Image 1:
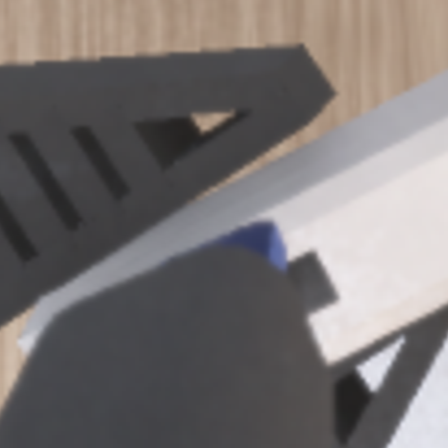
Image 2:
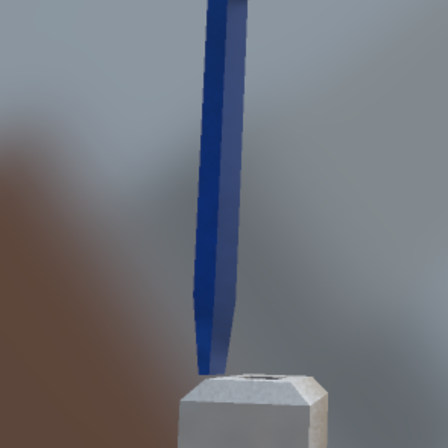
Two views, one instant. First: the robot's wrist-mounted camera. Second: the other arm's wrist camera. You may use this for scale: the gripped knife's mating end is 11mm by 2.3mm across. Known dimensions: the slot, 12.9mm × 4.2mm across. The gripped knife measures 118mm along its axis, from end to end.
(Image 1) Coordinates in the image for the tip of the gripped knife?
(214, 246)

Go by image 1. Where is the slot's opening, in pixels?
(249, 314)

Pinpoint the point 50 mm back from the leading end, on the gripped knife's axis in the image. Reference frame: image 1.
(176, 397)

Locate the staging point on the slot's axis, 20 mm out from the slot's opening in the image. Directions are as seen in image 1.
(240, 372)

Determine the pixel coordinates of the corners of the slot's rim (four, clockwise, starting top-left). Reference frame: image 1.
(158, 328), (314, 248), (341, 300), (185, 380)

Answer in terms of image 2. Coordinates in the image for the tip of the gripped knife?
(212, 374)

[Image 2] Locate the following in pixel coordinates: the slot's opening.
(262, 377)

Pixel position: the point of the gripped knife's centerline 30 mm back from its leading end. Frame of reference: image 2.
(224, 101)

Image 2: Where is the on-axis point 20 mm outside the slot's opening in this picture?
(269, 191)

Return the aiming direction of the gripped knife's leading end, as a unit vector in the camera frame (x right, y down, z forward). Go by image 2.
[-0.03, 0.98, -0.20]

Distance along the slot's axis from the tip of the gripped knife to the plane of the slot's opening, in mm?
0 mm

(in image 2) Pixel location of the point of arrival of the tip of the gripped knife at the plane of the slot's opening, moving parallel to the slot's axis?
(211, 375)

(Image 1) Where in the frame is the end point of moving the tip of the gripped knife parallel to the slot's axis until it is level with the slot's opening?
(215, 246)

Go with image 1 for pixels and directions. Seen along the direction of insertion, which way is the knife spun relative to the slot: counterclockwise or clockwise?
It's spun clockwise.

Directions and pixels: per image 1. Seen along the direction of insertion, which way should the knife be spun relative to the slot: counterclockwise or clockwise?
It should be spun counterclockwise.

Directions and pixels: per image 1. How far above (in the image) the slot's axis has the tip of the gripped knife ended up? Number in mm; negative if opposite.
5

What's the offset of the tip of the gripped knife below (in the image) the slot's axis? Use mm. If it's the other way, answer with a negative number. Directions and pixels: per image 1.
-5

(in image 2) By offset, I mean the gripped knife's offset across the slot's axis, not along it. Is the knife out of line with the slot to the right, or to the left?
left

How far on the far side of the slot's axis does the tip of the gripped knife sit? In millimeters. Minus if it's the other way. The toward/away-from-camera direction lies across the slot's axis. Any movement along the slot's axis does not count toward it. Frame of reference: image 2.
1
